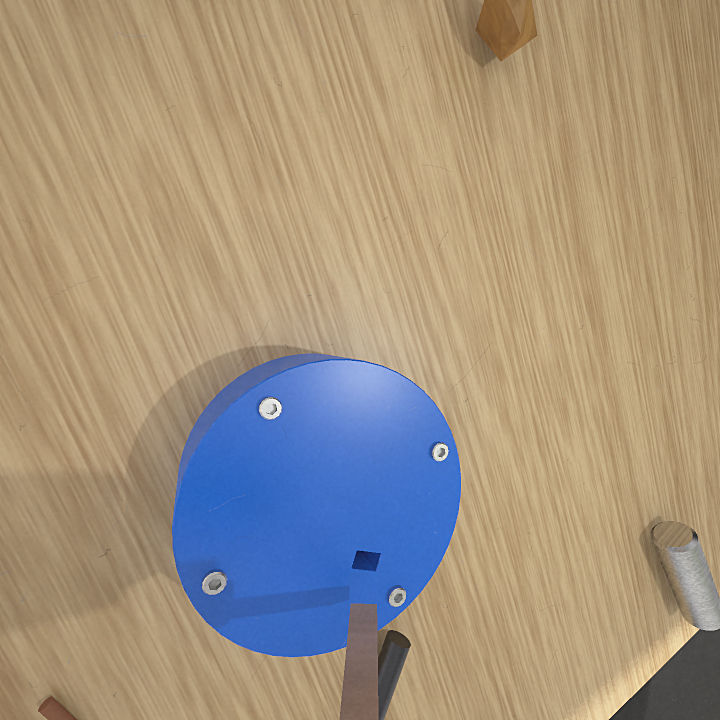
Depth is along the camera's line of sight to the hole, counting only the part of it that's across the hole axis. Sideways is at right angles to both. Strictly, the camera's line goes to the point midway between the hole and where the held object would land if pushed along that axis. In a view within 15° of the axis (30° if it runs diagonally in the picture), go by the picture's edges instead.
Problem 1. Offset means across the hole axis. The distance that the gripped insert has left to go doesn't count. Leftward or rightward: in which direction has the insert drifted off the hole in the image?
Leftward

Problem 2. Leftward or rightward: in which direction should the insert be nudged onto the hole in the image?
Rightward

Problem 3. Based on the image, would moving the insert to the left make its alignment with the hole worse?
Yes

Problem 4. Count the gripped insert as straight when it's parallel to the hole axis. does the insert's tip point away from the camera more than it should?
yes

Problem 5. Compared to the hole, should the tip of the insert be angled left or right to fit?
Left.

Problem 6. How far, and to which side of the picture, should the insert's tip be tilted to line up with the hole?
19° to the left

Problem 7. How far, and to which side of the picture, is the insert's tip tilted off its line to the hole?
19° to the right

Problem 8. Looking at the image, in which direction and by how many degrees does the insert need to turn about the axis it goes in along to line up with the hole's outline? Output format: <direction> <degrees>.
clockwise 18

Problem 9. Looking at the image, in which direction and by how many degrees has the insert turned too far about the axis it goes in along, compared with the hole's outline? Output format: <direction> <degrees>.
counterclockwise 18

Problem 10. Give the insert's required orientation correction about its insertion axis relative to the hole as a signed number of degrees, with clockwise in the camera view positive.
18°

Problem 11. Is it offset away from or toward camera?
Away
